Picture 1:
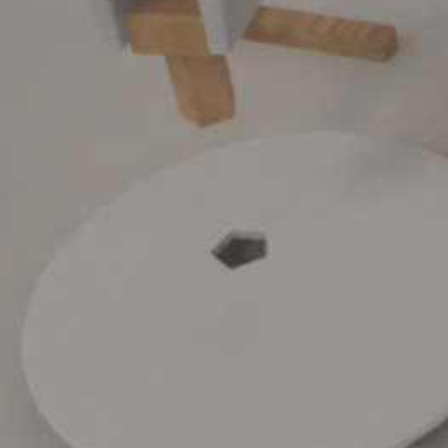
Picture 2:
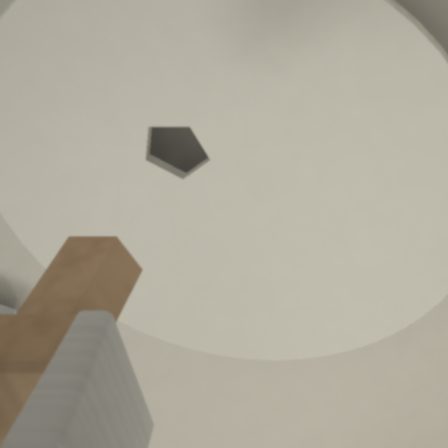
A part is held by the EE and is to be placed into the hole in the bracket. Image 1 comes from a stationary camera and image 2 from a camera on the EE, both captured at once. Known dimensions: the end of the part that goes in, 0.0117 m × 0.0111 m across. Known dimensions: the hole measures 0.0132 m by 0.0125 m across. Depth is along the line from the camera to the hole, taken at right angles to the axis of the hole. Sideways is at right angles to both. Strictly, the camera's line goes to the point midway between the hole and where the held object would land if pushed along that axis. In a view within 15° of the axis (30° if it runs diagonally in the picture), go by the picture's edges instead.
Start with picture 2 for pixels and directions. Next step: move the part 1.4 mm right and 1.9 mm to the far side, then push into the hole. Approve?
Yes. It's already straight, so go ahead.
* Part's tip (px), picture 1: (211, 112)
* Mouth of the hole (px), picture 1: (241, 248)
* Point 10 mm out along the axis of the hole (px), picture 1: (231, 213)
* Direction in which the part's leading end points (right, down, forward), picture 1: [0.09, 0.77, 0.63]
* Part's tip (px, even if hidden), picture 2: (104, 257)
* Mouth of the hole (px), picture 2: (175, 151)
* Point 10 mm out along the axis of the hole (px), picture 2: (159, 179)
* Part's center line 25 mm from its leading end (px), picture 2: (27, 386)
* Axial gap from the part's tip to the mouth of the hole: 35.1 mm
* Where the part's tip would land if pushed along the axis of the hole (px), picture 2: (172, 140)
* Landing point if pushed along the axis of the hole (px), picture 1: (244, 240)

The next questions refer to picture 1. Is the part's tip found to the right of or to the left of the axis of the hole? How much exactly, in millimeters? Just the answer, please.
Right, 1.1 mm

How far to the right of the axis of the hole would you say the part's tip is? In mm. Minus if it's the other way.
1.1
